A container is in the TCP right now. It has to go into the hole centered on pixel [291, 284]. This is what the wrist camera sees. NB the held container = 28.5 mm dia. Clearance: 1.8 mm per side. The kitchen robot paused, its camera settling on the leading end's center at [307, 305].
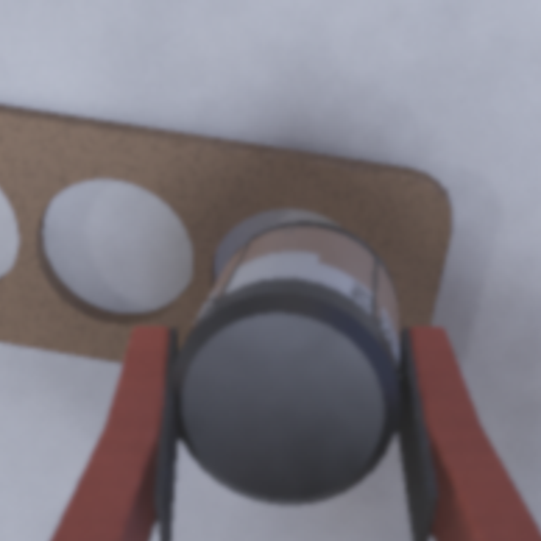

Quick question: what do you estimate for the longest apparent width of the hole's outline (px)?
163 px
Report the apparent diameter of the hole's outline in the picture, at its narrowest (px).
142 px
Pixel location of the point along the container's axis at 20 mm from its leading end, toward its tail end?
[296, 349]
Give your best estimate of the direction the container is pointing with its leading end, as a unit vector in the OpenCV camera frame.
[0.13, -0.30, 0.95]
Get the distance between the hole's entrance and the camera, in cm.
19.8 cm
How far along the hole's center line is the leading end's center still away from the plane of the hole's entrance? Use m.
0.0345 m
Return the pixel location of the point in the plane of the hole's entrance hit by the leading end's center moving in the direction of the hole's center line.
[324, 215]
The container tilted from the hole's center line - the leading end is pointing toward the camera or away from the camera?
away
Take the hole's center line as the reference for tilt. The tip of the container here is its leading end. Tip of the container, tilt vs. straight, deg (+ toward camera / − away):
-10.9°
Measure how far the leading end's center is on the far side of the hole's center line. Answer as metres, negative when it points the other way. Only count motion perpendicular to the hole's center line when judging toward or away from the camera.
-0.0159
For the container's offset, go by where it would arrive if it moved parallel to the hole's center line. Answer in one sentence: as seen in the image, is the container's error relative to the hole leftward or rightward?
Its error is rightward.
